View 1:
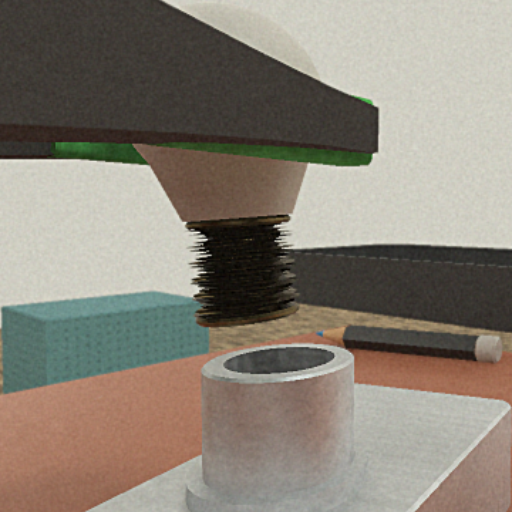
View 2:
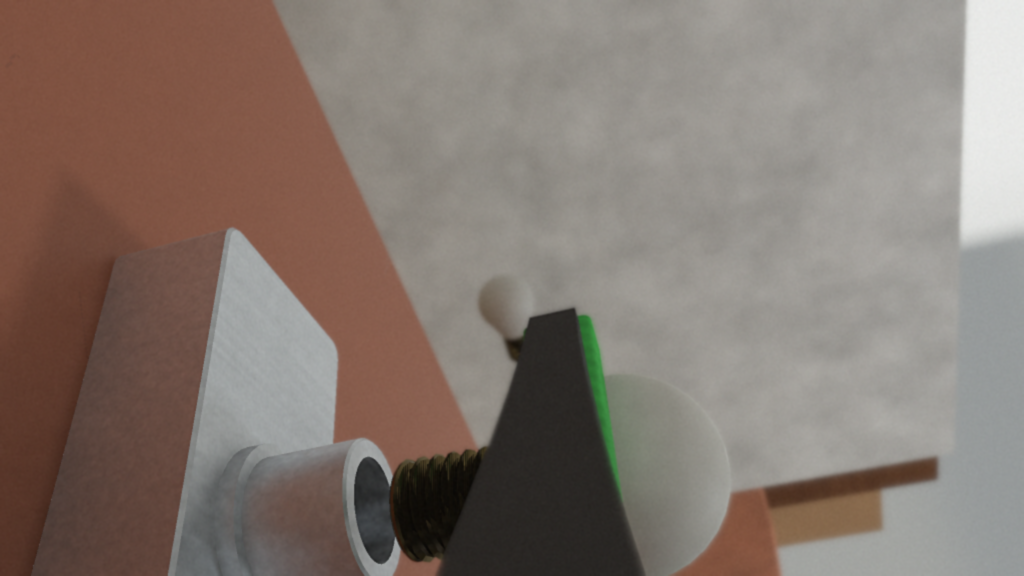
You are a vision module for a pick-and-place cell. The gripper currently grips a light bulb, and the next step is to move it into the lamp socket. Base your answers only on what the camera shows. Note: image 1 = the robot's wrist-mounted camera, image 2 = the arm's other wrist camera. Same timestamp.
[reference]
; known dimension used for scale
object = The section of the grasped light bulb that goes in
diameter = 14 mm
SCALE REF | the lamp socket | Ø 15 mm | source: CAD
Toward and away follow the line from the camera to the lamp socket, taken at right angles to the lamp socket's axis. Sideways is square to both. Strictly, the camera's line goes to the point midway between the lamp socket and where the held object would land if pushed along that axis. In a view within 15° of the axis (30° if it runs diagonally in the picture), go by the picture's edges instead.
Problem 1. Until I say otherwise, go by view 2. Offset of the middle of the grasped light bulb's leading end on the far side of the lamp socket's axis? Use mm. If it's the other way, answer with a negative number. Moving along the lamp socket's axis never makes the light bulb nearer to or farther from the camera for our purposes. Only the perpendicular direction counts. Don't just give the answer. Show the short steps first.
View 2: leading end at [410, 511], lamp socket at [375, 509]
View 1: leading end at [249, 316], lamp socket at [280, 359]
Let g be the gap along the axis, d the offset away from view 2's camera, and s the offset downward in view 2
s ≈ 1.1 mm
In view 2 it looks 4.5 mm out along the axis: 0.93 g + 0.37 d = 4.5
In view 1 it looks -4.1 mm across the axis (right is positive): 0.96 d - 0.26 s = -4.1
Solving: g = 6.4 mm, d = -4.0 mm
Final answer: -4.0

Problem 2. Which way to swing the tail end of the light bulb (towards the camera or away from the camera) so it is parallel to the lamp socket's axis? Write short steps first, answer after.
If it were straight, the light bulb would be seen about 71° from end-on
It's seen about 66° from end-on
Its tail end leans 71 - 66 = 5° towards the camera, so its leading end points away from the camera
Final answer: away
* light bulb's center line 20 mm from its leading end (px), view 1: [234, 174]
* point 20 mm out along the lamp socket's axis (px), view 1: [279, 220]
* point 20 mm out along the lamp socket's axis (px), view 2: [511, 484]
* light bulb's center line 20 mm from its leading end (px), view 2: [551, 487]
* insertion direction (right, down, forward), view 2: [-0.96, 0.22, 0.17]
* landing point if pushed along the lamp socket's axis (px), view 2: [366, 519]
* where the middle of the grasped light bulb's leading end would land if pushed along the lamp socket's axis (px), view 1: [249, 361]
